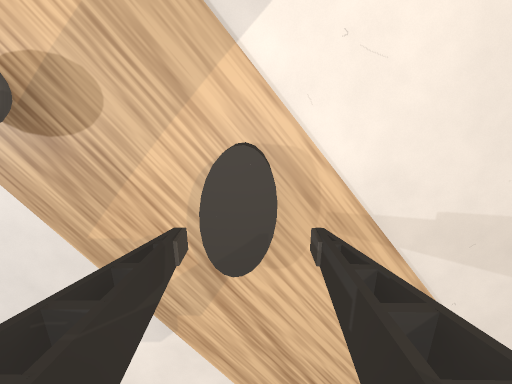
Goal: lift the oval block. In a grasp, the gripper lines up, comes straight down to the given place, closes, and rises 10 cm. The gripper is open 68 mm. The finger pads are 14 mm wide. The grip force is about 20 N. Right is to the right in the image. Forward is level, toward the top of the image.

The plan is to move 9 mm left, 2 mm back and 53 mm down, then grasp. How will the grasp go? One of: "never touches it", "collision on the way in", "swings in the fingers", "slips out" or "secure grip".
secure grip

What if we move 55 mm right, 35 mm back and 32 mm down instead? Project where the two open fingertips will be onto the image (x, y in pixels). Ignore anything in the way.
[280, 262] and [375, 262]

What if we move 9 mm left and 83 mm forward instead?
[152, 74] and [301, 74]
